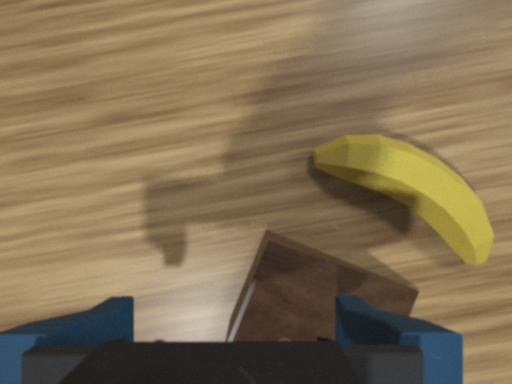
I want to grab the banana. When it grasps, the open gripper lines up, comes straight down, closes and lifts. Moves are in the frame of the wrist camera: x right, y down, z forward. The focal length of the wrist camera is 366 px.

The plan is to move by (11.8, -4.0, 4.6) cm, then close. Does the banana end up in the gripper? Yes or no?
Yes

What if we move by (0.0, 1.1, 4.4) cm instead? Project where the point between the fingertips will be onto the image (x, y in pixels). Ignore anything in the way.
(239, 314)

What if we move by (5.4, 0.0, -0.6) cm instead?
(369, 328)

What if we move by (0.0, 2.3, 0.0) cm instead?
(234, 379)

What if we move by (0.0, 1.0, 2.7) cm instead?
(237, 324)

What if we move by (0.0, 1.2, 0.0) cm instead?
(234, 351)

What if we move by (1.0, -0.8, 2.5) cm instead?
(258, 287)
